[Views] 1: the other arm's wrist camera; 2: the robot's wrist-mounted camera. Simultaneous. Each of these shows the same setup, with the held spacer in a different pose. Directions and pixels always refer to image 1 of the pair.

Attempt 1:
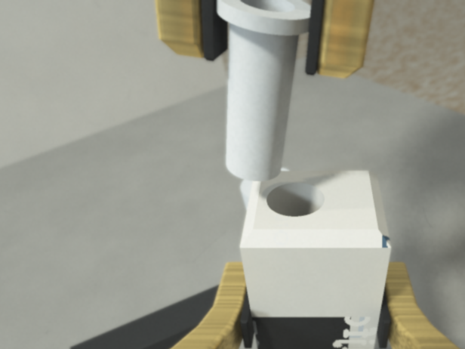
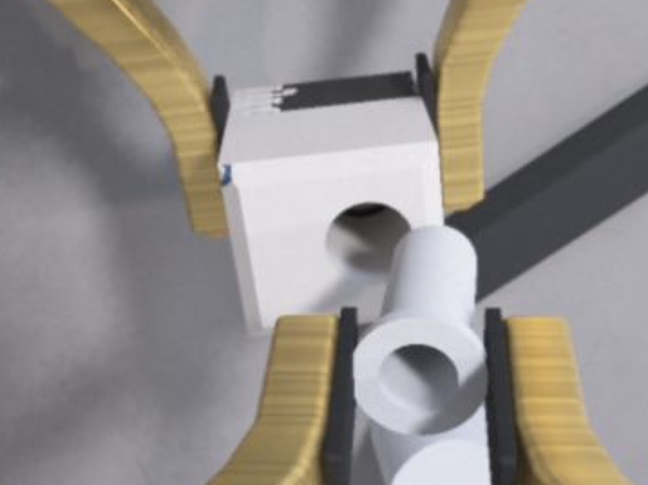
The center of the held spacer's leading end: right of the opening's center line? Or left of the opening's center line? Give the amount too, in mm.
left, 8 mm
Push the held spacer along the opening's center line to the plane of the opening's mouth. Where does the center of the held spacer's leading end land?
(257, 198)

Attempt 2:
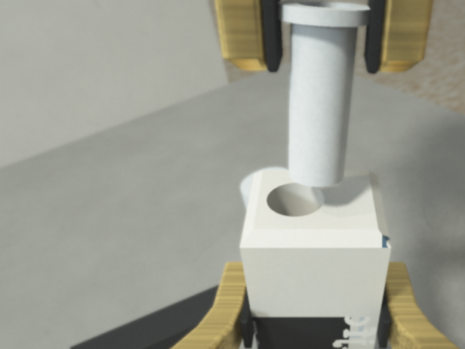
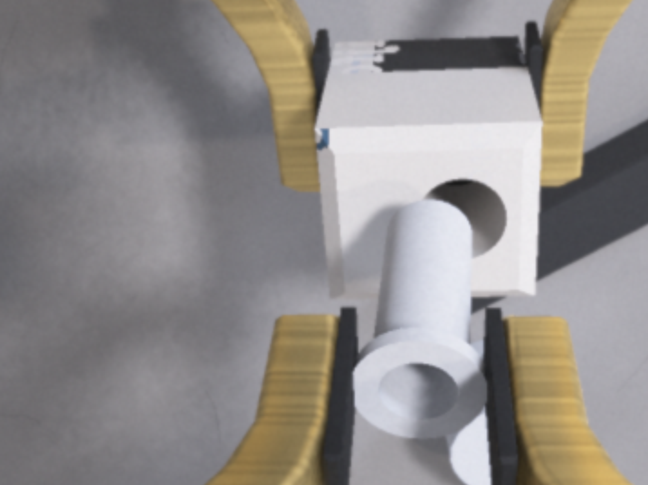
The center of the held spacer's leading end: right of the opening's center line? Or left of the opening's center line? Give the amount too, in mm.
right, 4 mm
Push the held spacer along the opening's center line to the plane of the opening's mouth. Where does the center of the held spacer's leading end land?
(316, 203)

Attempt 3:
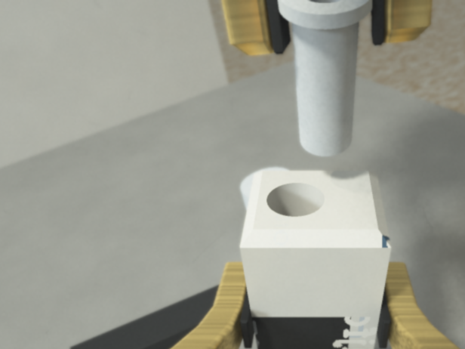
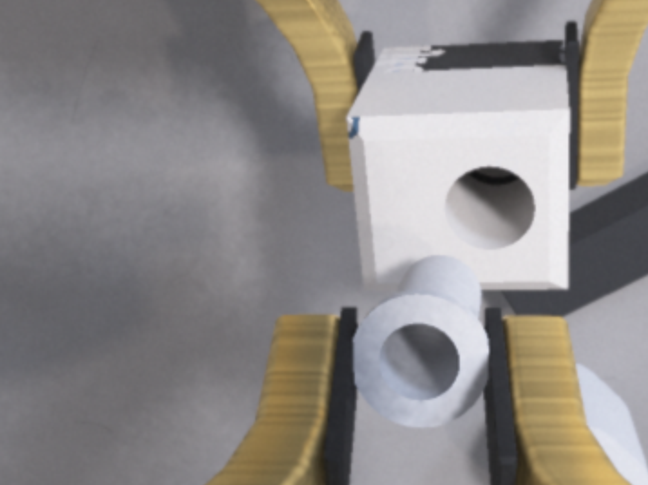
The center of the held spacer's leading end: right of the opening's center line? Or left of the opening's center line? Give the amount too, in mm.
right, 6 mm
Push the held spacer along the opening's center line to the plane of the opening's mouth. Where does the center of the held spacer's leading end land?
(325, 177)
